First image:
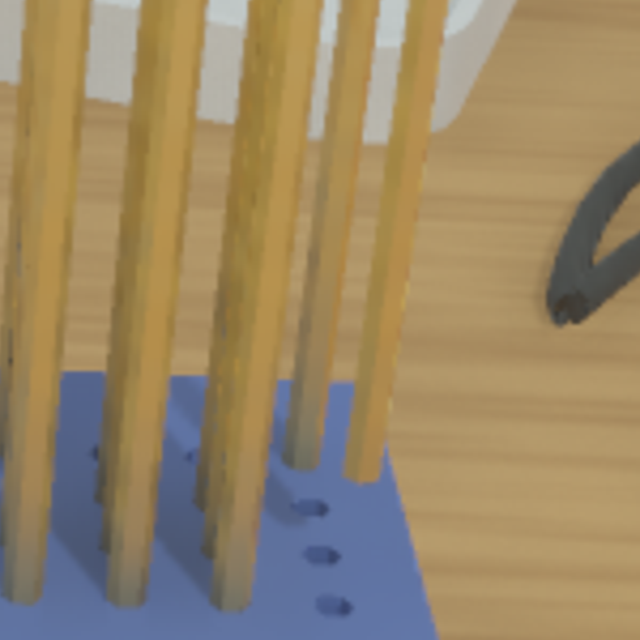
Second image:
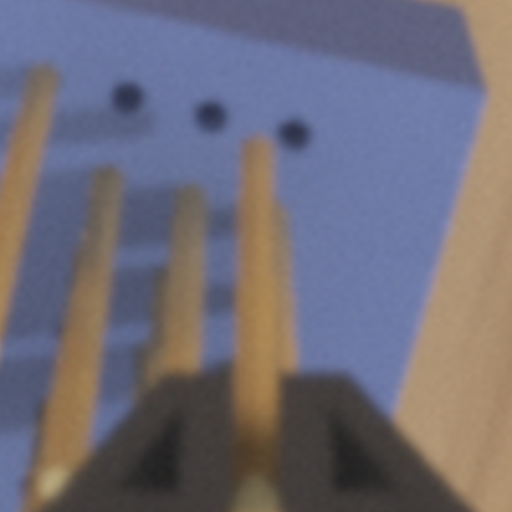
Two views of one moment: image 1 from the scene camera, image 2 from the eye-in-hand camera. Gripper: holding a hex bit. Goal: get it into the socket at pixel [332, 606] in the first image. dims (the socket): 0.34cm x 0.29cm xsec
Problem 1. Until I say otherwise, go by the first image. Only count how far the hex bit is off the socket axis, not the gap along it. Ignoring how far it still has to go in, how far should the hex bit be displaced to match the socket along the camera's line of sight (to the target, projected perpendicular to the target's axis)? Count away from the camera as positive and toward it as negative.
-4.0 mm
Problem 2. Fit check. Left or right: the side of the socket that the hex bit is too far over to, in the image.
Right
